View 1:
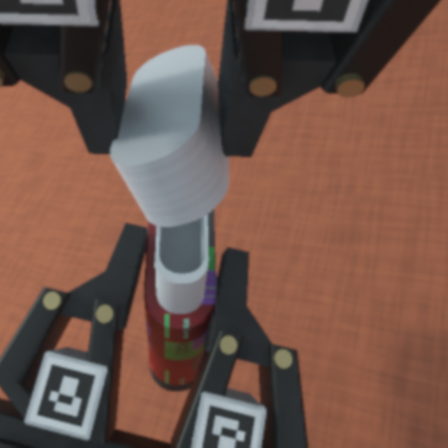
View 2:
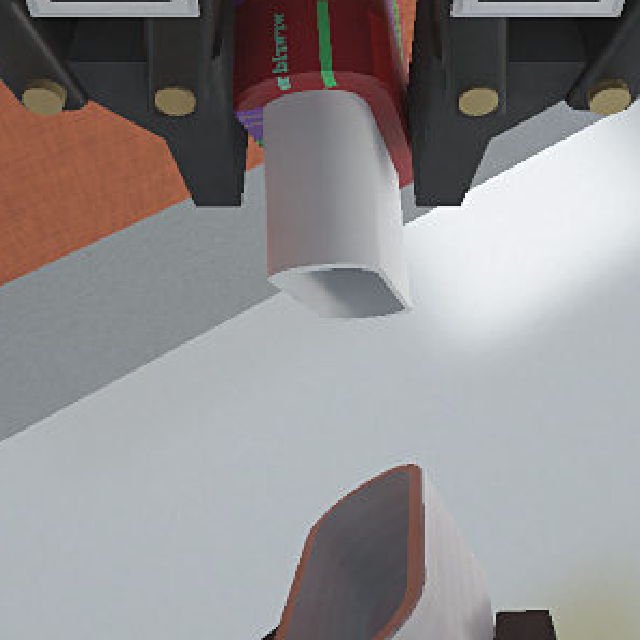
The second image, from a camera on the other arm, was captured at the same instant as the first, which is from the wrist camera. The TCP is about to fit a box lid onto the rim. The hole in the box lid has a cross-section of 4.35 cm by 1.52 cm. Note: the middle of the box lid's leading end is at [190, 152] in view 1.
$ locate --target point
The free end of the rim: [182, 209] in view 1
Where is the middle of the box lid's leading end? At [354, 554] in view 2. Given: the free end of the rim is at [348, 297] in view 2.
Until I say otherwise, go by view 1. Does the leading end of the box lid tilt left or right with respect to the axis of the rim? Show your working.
Leading end at [190, 152]
10 mm back along its center line: [173, 118]
If it were straight, that would be at [192, 125]
The difference has a component of 19.0 px left
At about 4.53 px/mm, that's 19.0 / 4.53 = 4.2 mm
Its tail end leans asin(4.2 / 10) = 25° that way, so its leading end points right
Answer: right
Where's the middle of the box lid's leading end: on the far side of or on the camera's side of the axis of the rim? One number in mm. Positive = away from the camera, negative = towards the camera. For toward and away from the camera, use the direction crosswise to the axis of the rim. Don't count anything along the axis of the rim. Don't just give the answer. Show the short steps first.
View 1: leading end at [190, 152], rim at [182, 209]
View 2: leading end at [354, 554], rim at [348, 297]
Let g be the gap along the axis, d the offset away from view 1's camera, and s the offset to the right in view 1
s ≈ 1.3 mm
In view 1 it looks 13.0 mm out along the axis: 0.49 g + 0.87 d - 0.01 s = 13.0
In view 2 it looks 29.9 mm out along the axis: 0.98 g + 0.18 d + 0.02 s = 29.9
Solving: g = 30.9 mm, d = -2.5 mm
Answer: -2.5
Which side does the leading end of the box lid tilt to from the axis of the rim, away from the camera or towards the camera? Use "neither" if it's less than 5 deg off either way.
towards
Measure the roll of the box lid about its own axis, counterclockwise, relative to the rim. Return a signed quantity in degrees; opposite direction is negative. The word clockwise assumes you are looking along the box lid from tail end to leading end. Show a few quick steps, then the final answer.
Across its leading end, its midline runs from [153, 163] to [229, 141]
Matched to the rim, that would run from [153, 163] to [229, 141]
So it's rolled about 0°
Answer: 0
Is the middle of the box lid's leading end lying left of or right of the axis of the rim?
right
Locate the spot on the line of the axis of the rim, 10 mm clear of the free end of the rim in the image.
[183, 190]
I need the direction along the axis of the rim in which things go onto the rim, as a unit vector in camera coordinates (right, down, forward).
[-0.03, 0.66, 0.75]
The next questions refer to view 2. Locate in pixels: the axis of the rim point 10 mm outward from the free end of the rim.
[354, 373]
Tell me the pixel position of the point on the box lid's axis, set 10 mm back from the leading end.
[398, 632]
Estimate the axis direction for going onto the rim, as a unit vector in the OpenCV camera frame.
[-0.07, -0.92, 0.39]
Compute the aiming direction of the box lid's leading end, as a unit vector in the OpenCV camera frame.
[-0.52, -0.85, 0.12]
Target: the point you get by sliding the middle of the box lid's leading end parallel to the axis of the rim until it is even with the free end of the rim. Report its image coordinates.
[336, 294]
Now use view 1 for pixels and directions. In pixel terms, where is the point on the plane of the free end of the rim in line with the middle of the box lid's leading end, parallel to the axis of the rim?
[186, 218]
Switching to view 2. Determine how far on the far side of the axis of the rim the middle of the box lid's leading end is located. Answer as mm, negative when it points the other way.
-2.4
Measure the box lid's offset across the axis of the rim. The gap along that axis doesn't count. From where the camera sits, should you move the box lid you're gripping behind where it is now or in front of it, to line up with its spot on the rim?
Behind
